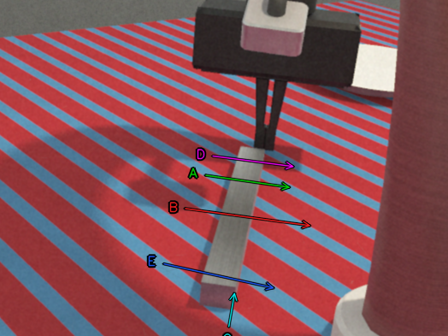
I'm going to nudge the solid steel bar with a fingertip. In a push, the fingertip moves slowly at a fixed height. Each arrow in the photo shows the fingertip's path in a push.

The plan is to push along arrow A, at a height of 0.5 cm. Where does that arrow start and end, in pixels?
From [205, 175] to [288, 187]

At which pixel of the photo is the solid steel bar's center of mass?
[237, 214]

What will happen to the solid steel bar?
It slides, and turns clockwise by about 25° (seen from above).
